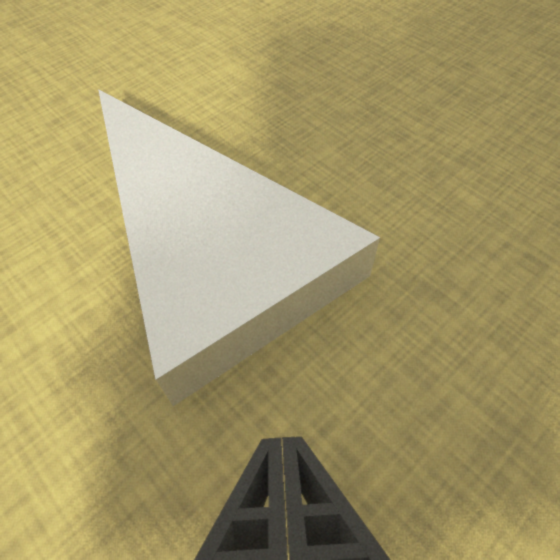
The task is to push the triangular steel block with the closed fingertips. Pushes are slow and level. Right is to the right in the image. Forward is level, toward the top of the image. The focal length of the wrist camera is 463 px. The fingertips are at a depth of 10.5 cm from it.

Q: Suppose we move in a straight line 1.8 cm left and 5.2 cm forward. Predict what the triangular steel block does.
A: It slides along with almost no turn.

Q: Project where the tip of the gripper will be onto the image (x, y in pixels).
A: (219, 267)

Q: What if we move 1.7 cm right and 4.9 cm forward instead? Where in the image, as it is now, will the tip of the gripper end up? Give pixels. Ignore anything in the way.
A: (341, 276)
